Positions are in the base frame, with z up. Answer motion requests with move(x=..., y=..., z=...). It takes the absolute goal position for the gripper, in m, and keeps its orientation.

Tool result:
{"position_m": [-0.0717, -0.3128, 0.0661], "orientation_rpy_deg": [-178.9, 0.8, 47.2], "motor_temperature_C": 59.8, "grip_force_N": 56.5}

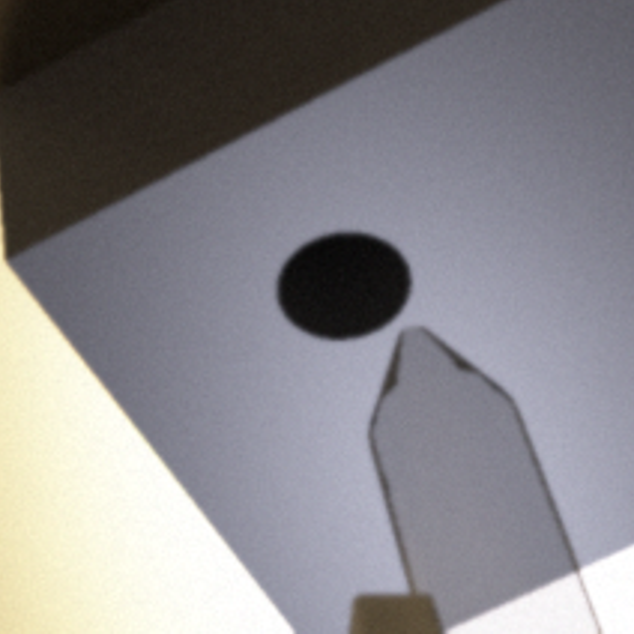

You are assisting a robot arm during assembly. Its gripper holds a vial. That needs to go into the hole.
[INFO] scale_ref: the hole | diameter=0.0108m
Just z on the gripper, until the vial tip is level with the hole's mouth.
move(x=-0.0717, y=-0.3128, z=0.0508)
